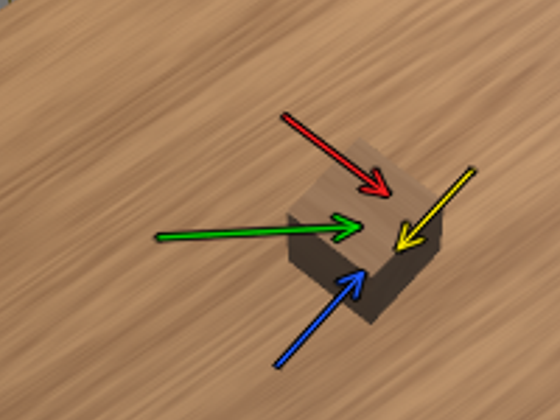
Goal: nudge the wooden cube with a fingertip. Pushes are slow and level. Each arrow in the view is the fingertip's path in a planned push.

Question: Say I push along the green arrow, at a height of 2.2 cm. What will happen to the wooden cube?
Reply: It slides along with almost no turn.
